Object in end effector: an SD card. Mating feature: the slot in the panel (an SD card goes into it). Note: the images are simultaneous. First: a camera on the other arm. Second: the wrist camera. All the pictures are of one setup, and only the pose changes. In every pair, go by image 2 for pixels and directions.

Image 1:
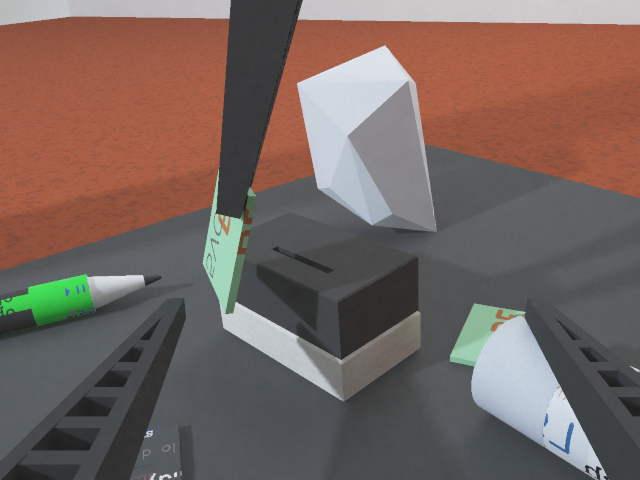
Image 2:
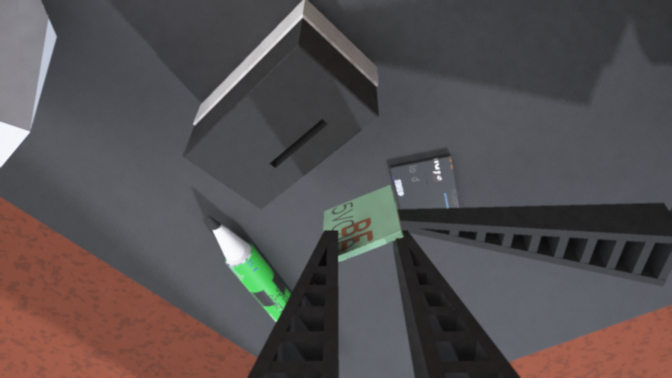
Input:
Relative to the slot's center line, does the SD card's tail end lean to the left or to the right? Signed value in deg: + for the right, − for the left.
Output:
0
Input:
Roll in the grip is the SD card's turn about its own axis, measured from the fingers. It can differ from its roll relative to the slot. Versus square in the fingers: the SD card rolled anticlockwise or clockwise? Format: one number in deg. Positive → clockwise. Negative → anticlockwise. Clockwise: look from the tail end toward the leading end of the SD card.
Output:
-24
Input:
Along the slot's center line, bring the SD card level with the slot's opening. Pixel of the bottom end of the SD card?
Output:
(358, 195)
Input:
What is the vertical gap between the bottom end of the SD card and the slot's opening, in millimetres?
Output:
2.6 mm

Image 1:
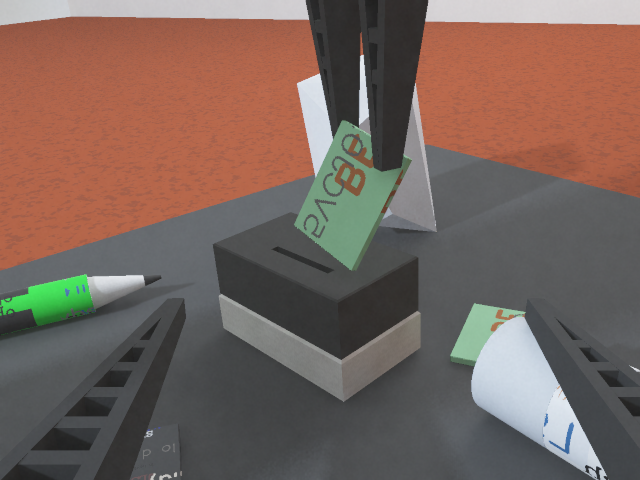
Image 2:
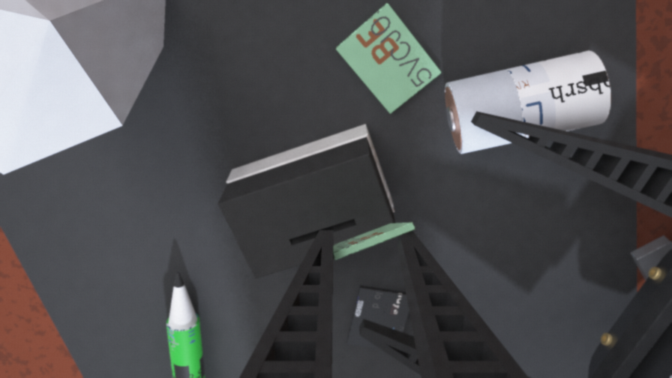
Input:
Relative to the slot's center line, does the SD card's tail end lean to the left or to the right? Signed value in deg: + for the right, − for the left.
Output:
6
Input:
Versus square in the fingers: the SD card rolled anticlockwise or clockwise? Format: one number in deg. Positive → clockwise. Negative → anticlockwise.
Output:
-20
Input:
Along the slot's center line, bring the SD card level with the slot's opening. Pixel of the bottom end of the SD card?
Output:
(357, 227)
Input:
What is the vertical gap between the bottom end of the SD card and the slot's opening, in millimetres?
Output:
8.3 mm

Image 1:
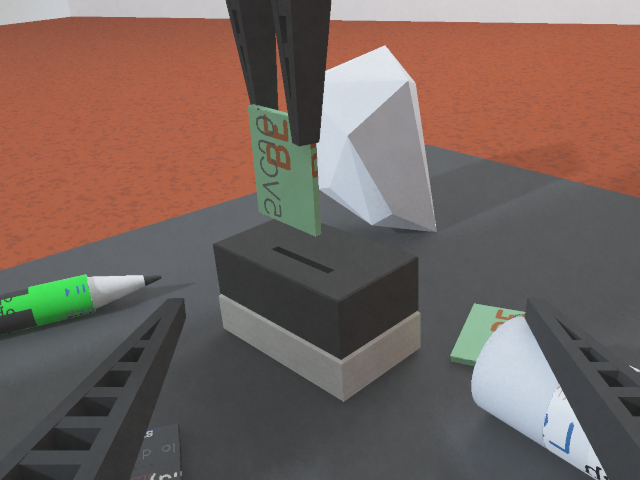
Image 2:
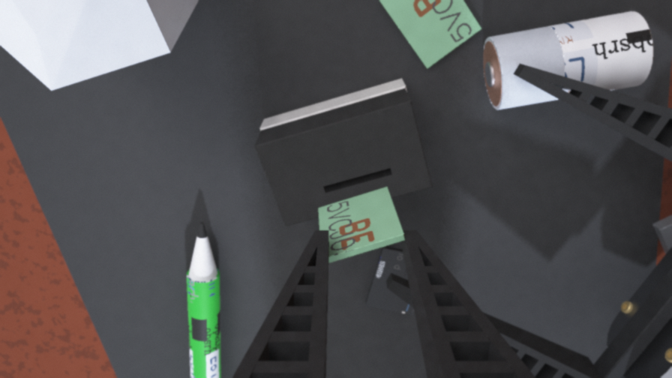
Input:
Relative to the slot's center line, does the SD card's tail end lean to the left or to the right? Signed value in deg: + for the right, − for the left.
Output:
3
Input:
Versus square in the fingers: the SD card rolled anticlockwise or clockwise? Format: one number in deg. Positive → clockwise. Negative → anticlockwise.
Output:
-18
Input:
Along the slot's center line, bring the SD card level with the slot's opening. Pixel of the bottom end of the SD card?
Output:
(352, 186)
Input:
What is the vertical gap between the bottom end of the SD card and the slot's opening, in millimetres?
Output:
11.3 mm
